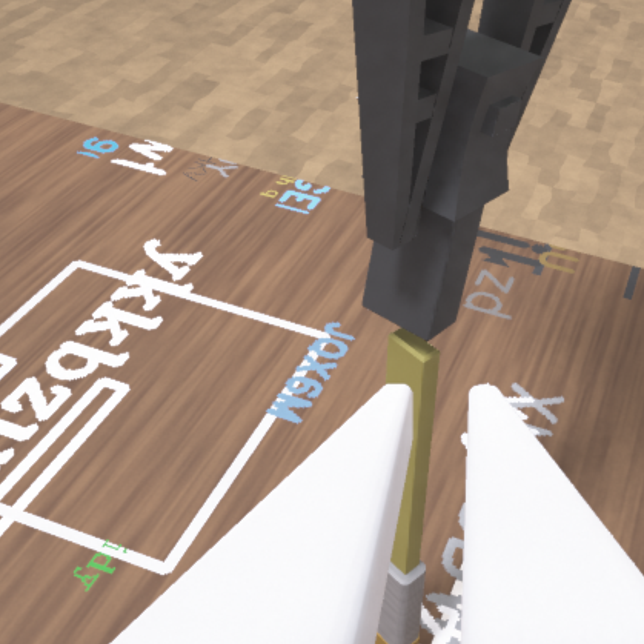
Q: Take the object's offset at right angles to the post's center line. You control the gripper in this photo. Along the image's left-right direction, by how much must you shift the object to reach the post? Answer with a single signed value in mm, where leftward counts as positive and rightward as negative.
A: -1.2 mm
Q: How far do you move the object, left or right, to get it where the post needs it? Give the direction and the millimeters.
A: 1.2 mm right
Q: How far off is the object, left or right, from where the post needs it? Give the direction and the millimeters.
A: 1.2 mm left
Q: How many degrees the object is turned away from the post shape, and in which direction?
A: 12° counterclockwise
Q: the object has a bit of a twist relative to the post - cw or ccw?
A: ccw
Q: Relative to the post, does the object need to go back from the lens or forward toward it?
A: Forward toward the lens, 1.0 mm.
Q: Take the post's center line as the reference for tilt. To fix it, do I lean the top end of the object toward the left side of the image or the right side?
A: Left side
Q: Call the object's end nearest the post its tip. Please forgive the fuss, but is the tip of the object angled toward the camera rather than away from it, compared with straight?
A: Yes
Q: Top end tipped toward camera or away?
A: away
